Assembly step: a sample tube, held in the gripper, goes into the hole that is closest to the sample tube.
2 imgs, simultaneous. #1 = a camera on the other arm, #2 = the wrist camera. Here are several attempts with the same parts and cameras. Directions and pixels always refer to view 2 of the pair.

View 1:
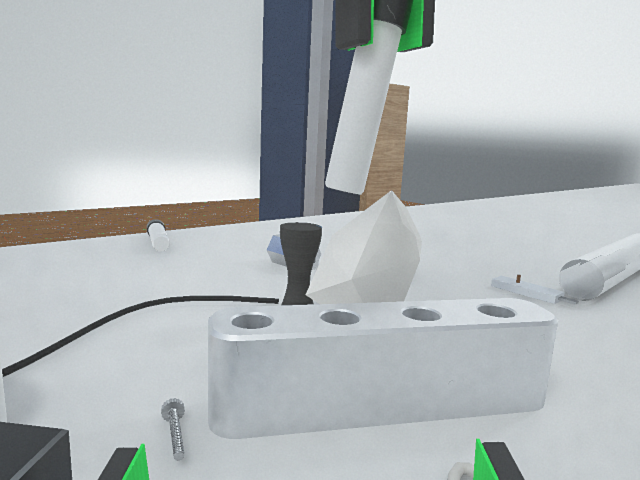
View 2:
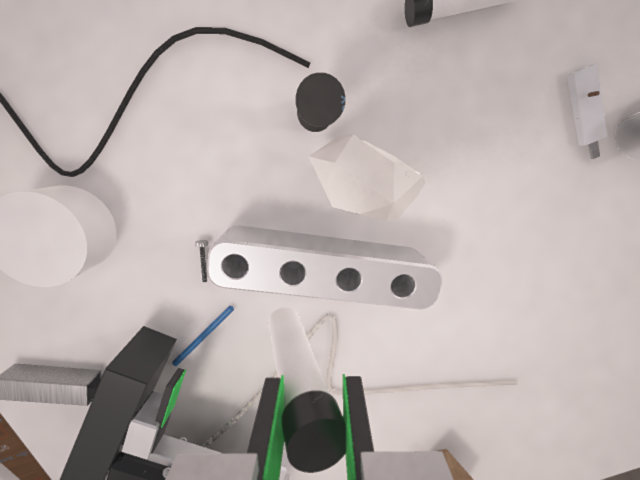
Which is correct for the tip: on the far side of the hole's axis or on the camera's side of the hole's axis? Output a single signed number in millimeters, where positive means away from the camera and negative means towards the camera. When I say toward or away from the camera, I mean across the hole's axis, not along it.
2.9
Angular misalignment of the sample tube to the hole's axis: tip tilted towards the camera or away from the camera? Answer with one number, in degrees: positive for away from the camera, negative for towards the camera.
1
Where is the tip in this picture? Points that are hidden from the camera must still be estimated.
[283, 320]
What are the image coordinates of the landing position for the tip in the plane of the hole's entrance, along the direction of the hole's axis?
[287, 278]
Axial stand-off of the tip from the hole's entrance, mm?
41.6 mm

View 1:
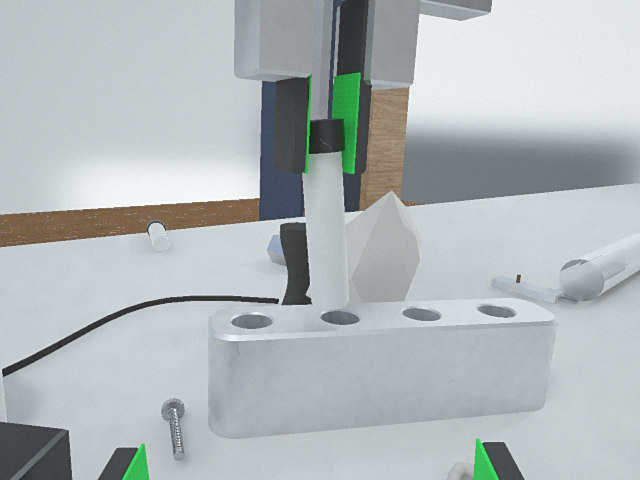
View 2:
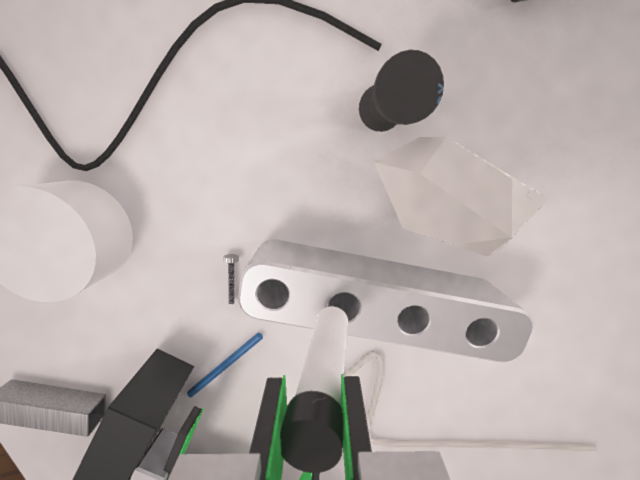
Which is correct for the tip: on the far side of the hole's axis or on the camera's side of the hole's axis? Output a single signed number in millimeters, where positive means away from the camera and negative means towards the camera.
1.4
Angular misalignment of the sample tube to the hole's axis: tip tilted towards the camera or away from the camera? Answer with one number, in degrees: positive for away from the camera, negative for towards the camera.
1
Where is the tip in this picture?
[332, 319]
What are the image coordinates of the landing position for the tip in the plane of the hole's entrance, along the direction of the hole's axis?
[332, 312]
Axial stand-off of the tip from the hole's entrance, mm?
5.8 mm

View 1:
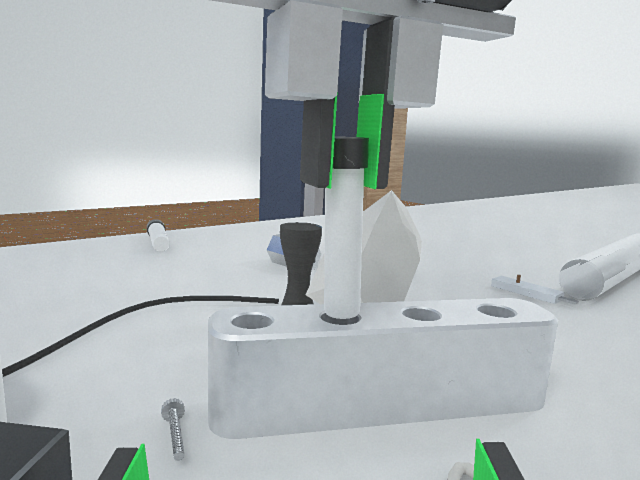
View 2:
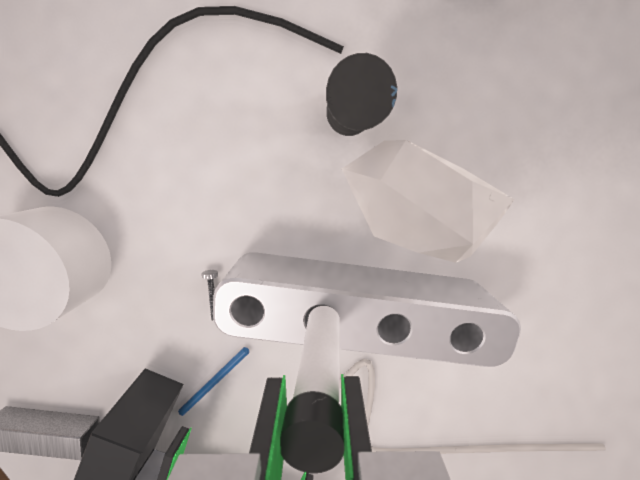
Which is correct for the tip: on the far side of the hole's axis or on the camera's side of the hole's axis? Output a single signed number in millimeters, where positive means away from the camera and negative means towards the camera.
-1.3
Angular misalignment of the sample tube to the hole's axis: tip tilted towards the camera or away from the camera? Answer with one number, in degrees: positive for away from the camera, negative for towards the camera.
0
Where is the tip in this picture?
[324, 318]
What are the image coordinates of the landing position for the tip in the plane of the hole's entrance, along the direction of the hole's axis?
[324, 317]
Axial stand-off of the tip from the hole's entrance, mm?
0.8 mm

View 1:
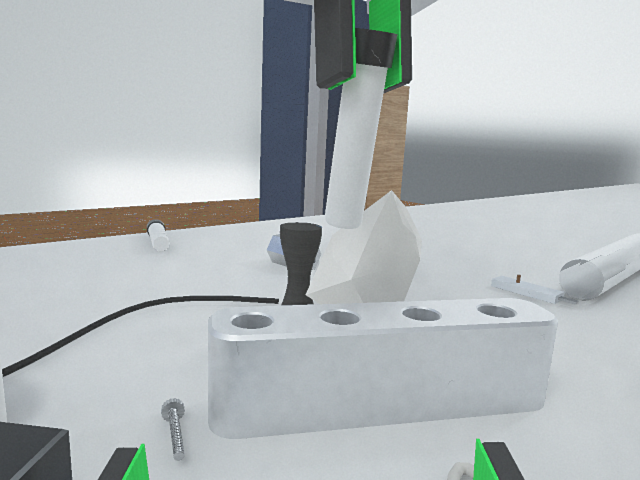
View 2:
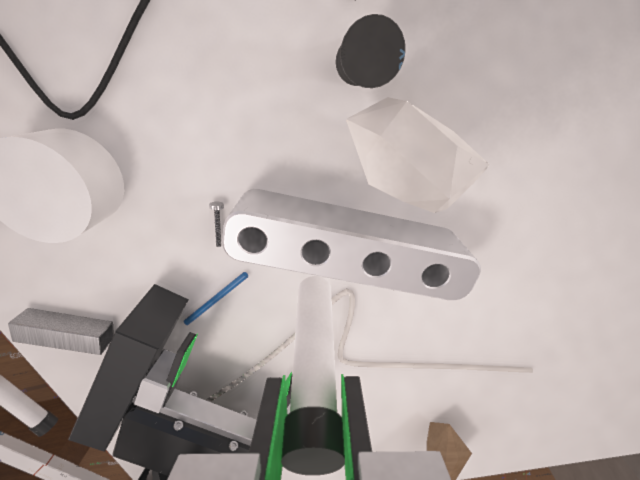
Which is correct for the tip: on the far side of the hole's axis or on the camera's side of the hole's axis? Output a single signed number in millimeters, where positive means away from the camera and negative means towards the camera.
-2.3
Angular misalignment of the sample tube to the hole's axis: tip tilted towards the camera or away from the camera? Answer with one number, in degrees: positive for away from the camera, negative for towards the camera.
-9
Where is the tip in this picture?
[314, 287]
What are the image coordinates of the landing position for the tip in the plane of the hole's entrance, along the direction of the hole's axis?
[316, 248]
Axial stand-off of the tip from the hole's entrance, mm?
30.6 mm
